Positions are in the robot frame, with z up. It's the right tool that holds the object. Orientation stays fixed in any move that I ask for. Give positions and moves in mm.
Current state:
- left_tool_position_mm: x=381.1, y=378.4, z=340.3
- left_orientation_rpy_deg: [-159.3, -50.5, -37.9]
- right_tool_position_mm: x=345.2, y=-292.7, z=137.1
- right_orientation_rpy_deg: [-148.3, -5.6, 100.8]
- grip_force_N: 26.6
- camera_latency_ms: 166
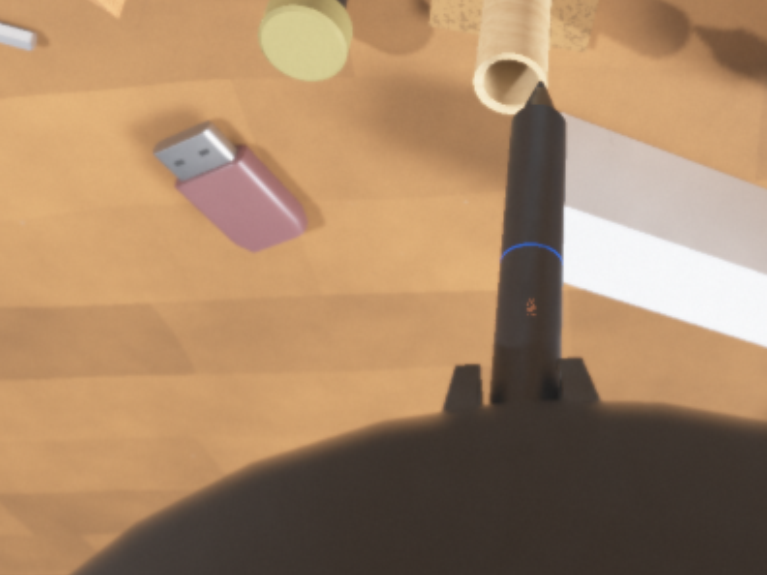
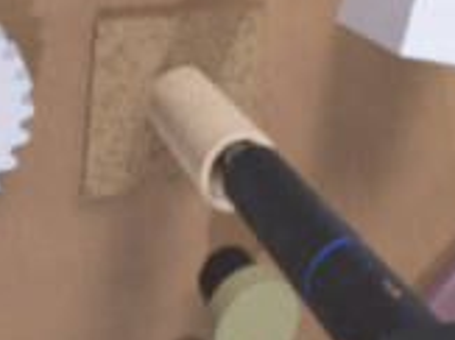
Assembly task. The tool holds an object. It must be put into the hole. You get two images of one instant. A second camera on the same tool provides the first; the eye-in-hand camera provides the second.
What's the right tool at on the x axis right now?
345.2 mm
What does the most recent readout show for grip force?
26.6 N
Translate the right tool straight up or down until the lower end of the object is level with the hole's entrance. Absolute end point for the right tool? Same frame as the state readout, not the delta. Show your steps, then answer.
Now at x=345.2, y=-292.7, z=137.1
Move by x=0.0, y=0.0, z=-2.5
x: 345.2 + 0.0 = 345.2
y: -292.7 + 0.0 = -292.7
z: 137.1 - 2.5 = 134.6
So: x=345.2, y=-292.7, z=134.6
